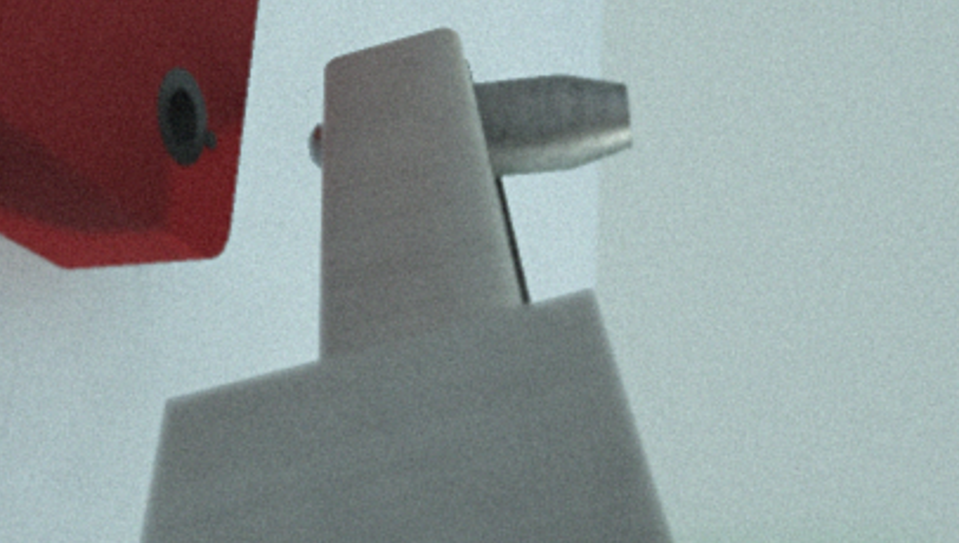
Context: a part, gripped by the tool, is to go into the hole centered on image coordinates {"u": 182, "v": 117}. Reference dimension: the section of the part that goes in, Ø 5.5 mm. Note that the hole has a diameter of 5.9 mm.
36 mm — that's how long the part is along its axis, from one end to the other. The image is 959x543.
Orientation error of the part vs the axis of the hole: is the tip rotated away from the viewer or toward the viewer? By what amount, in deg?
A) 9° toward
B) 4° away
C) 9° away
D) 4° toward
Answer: D

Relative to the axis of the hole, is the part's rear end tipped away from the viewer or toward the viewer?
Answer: away

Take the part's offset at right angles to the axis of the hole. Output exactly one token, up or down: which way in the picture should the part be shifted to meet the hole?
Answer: up

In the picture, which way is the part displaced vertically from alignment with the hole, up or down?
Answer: Down

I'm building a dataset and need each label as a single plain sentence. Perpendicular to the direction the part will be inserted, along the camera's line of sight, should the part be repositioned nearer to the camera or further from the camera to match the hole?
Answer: It should be repositioned nearer to the camera.
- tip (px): (313, 147)
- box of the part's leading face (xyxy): [308, 130, 319, 163]
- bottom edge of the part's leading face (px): (315, 163)
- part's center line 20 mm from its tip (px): (483, 130)
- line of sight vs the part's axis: 72°
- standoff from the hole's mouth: 6 mm
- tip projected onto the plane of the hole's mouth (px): (266, 152)
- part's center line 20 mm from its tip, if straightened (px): (480, 130)
